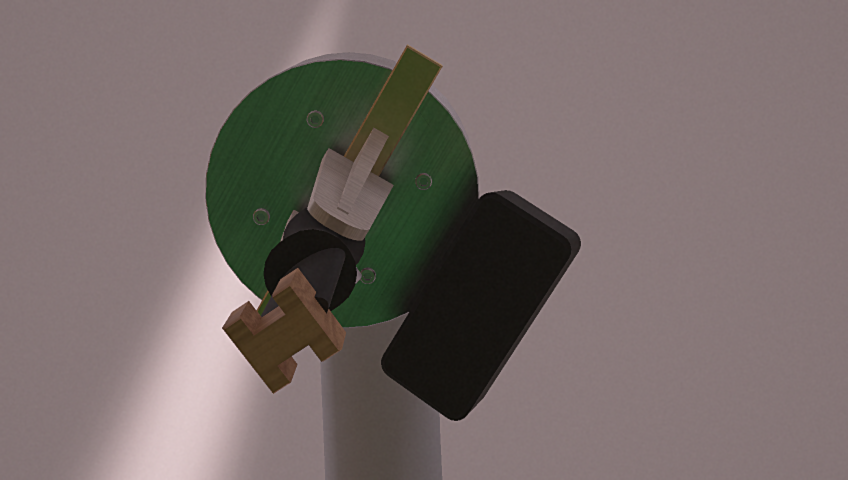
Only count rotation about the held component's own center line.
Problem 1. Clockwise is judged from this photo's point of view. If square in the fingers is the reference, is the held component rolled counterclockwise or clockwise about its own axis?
Clockwise
